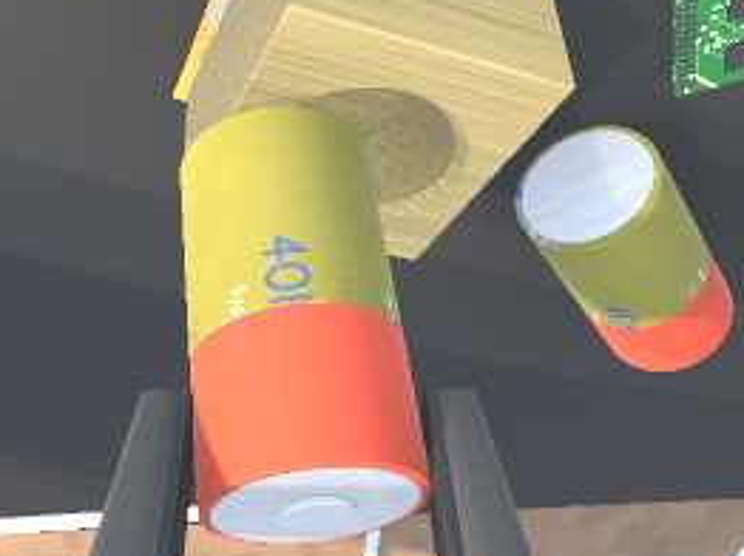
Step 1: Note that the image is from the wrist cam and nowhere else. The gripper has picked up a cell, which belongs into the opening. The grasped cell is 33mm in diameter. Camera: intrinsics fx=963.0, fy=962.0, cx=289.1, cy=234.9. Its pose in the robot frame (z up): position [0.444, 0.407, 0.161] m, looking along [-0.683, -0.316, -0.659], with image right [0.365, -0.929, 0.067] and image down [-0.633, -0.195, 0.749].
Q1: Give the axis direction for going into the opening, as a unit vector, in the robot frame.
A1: [0.13, 0.00, -0.99]
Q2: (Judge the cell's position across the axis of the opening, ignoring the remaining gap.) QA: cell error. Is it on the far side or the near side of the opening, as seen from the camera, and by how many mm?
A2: Near side, 6.0 mm
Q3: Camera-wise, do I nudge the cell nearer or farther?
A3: farther
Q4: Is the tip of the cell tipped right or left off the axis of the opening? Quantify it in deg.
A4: 5° left
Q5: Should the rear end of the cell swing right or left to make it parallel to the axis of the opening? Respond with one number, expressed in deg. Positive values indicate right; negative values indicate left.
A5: -5
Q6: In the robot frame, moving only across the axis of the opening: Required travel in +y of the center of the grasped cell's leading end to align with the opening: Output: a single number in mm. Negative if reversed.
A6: -16.5
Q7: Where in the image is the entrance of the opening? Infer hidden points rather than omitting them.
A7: (361, 161)
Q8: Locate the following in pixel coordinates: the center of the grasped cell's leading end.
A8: (274, 168)
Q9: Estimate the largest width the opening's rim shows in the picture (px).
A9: 193
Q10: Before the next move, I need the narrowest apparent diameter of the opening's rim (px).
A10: 120
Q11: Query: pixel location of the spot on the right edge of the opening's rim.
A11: (457, 156)
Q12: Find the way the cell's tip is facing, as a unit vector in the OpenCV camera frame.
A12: [-0.10, -0.82, 0.56]
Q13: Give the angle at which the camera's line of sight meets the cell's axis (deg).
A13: 52
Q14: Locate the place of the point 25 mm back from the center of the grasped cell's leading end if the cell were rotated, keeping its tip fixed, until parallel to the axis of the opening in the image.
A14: (276, 290)
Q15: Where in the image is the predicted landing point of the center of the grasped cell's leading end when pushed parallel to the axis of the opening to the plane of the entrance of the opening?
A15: (274, 144)
